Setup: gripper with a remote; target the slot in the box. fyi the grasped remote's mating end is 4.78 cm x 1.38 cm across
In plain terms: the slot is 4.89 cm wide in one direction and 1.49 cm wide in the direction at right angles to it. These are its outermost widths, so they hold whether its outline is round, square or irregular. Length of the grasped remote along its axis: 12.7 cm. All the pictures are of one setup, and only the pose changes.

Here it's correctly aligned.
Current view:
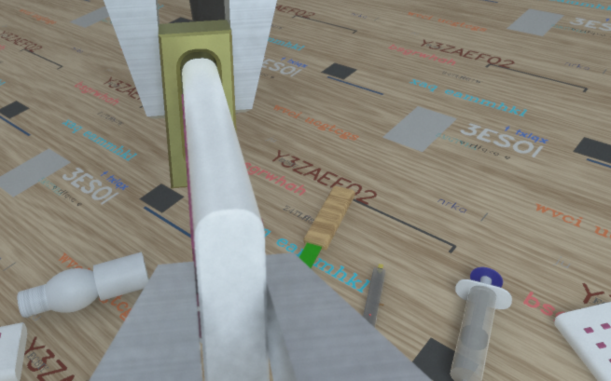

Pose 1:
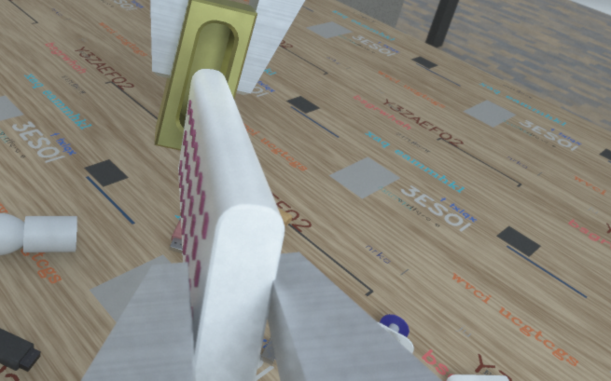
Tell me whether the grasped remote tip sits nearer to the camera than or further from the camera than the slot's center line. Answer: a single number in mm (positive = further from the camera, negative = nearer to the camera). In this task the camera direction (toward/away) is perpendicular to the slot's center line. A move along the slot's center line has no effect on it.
12.9
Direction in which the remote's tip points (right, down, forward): [-0.09, -0.27, 0.96]
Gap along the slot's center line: 20.3 mm

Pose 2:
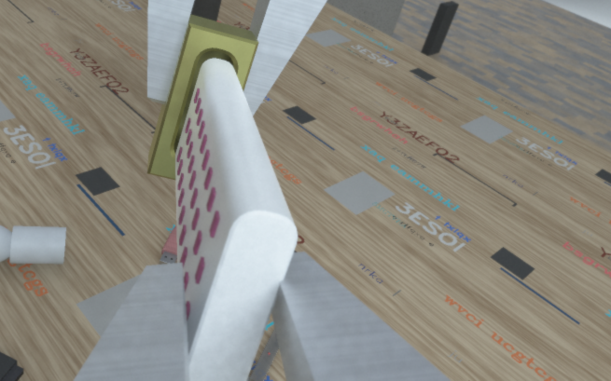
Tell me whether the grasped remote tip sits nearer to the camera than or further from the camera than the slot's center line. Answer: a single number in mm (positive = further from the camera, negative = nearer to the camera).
0.1
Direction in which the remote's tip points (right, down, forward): [-0.08, -0.31, 0.95]
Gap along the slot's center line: 7.6 mm

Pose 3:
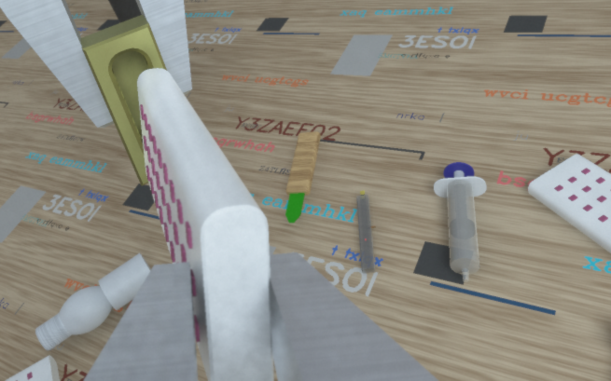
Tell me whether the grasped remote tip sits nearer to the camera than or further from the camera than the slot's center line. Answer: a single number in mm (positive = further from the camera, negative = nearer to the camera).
3.0
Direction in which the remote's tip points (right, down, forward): [-0.23, -0.27, 0.94]
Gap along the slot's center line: 20.9 mm

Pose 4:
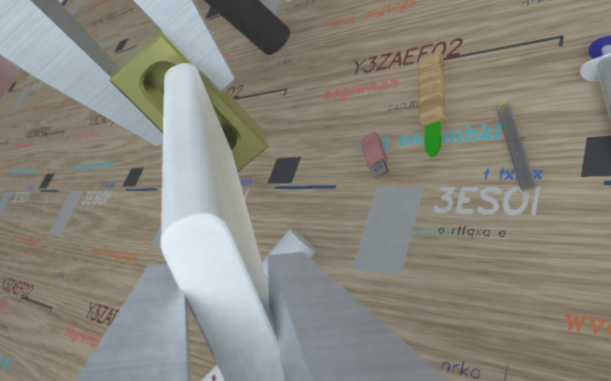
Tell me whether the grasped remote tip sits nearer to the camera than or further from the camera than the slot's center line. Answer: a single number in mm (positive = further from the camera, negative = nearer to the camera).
-0.3
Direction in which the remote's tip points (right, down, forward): [-0.09, -0.30, 0.95]
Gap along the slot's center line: 9.4 mm

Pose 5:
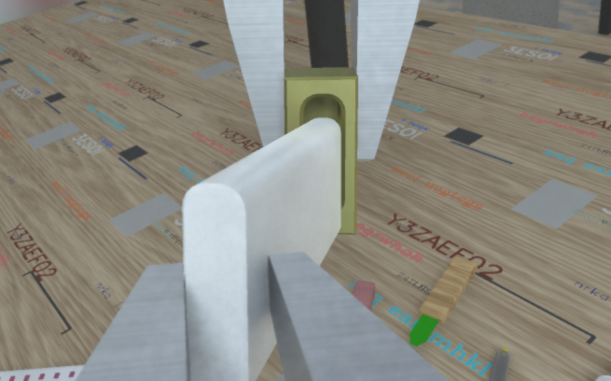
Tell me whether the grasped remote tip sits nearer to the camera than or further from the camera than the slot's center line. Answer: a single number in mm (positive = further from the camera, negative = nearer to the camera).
6.9
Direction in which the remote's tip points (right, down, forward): [0.33, -0.09, 0.94]
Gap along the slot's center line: 5.2 mm
